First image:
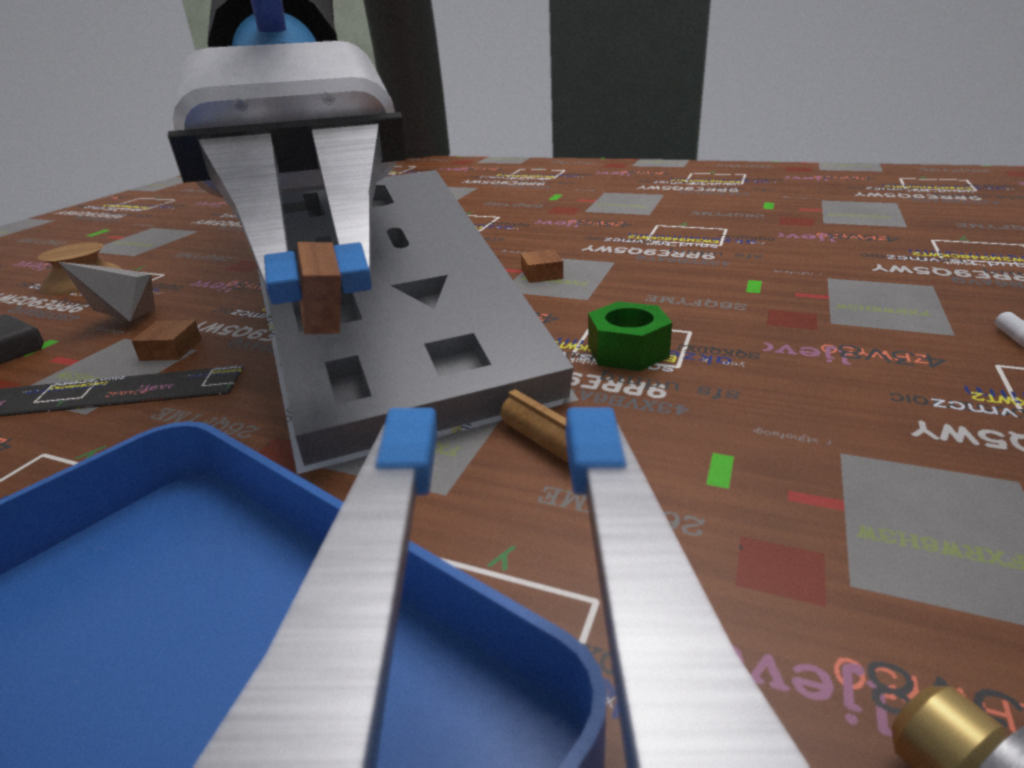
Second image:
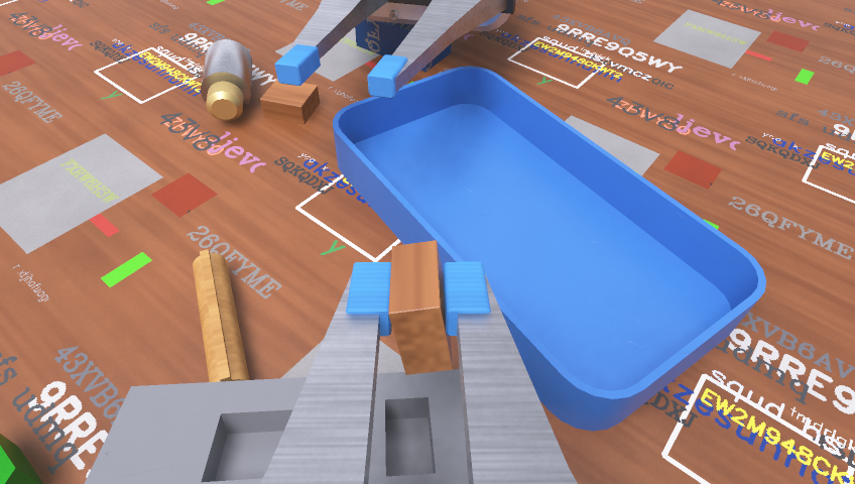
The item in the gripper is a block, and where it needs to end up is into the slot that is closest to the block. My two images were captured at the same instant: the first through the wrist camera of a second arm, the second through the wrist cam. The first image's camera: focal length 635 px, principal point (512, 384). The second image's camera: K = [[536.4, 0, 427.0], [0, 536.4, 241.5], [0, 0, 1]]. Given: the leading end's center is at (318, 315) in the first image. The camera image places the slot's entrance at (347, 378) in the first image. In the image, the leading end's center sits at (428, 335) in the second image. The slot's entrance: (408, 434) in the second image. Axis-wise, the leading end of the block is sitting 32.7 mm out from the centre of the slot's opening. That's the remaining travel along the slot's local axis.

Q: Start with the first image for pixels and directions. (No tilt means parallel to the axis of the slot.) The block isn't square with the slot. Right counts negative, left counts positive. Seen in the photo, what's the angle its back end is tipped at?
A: -10°

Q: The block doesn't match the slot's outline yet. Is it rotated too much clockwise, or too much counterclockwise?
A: It's rotated too much clockwise.

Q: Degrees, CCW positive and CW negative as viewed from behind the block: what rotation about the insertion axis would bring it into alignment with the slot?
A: 4°

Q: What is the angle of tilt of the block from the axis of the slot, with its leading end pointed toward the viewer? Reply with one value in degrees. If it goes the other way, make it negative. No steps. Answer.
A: 4

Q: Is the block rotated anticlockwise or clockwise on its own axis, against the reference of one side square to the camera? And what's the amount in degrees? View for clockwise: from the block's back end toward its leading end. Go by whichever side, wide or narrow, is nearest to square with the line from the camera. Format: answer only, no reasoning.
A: Anticlockwise, 5°

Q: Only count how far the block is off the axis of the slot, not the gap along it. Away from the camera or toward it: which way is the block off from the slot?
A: toward
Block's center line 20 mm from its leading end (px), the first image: (318, 259)
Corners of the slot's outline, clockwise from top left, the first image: (324, 362), (358, 354), (372, 396), (336, 404)
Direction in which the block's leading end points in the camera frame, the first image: [-0.17, 0.79, 0.58]
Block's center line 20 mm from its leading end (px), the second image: (414, 275)
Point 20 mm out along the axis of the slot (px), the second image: (407, 384)
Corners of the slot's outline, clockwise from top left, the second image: (384, 399), (428, 397), (435, 473), (386, 476)
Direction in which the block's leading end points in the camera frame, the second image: [0.16, 0.78, 0.61]
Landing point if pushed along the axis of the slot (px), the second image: (427, 421)
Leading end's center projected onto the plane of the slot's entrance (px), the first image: (334, 388)

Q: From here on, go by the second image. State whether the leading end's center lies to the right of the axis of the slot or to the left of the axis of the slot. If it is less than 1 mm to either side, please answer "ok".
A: Right

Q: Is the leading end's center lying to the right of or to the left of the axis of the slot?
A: Right
